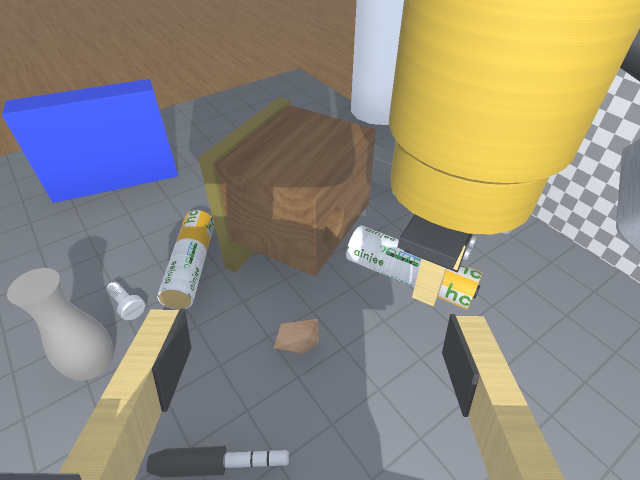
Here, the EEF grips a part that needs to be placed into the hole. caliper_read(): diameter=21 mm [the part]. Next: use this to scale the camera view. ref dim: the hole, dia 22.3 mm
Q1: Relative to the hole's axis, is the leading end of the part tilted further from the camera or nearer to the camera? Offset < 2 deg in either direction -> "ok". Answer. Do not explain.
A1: ok
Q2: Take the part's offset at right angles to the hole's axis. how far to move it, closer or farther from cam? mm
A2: closer, 3.9 mm
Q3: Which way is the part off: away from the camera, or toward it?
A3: away
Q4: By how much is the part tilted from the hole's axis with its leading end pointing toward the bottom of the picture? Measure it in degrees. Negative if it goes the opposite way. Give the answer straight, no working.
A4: -1
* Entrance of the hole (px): (333, 226)
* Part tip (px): (354, 242)
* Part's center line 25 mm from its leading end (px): (394, 258)
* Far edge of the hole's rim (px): (339, 228)
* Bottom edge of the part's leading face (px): (347, 259)
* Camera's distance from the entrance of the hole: 24.5 cm
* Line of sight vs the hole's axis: 71 deg
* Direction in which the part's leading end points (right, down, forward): [-0.87, -0.36, 0.34]
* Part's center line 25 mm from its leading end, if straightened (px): (395, 257)
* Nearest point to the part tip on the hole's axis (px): (355, 234)
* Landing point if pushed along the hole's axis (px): (333, 234)
